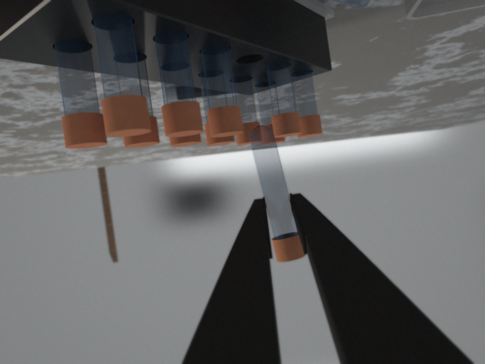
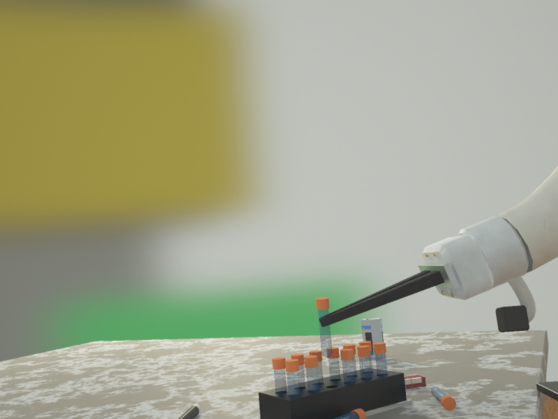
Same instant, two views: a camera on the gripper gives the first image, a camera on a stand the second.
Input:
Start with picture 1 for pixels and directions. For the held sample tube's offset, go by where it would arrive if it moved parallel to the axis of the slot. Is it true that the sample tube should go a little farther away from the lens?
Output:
No
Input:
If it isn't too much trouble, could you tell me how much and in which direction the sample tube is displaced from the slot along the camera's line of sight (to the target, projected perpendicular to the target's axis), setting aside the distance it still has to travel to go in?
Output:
2.0 mm away from the camera
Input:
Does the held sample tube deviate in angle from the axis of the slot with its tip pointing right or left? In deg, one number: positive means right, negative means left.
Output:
-6
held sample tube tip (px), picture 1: (259, 126)
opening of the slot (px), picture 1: (250, 59)
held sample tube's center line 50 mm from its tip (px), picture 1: (286, 236)
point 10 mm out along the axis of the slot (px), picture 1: (253, 81)
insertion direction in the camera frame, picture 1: [-0.14, -0.99, 0.00]
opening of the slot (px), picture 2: (332, 386)
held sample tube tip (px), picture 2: (327, 357)
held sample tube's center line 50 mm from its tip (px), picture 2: (323, 307)
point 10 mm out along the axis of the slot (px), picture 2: (331, 376)
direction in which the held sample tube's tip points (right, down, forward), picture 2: [0.09, 1.00, 0.01]
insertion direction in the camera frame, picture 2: [0.08, 0.99, -0.10]
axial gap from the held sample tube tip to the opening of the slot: 29.2 mm
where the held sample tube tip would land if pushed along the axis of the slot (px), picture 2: (330, 386)
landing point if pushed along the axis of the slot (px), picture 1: (249, 60)
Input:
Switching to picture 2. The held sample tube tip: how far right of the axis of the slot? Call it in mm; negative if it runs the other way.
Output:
-2.0
